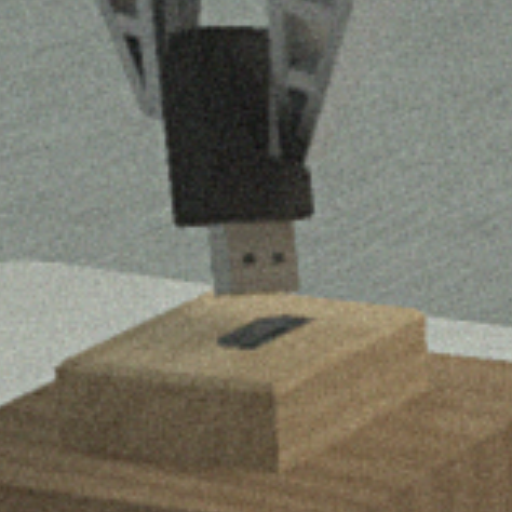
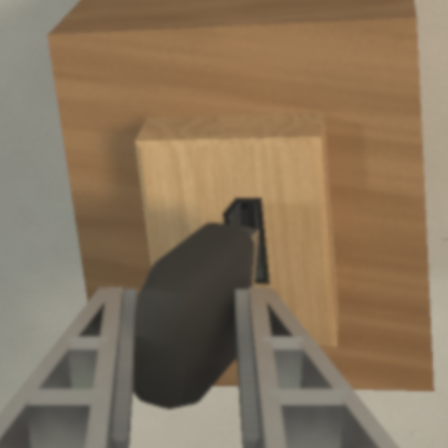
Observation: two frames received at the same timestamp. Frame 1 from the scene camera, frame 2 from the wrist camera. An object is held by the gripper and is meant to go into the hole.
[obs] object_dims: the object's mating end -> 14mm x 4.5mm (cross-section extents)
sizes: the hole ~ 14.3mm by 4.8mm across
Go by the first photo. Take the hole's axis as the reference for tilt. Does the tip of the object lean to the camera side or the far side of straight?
It leans to the camera side, by 17°.
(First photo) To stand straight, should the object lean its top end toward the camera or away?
toward
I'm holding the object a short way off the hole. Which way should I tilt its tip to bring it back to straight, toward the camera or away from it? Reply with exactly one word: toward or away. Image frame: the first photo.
away
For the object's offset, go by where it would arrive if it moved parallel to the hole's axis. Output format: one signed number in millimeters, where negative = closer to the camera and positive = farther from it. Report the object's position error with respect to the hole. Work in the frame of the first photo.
-1.6
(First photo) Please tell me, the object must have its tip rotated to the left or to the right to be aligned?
To the left.
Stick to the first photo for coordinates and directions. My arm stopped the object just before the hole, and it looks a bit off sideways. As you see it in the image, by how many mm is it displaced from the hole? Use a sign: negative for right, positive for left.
+0.9 mm
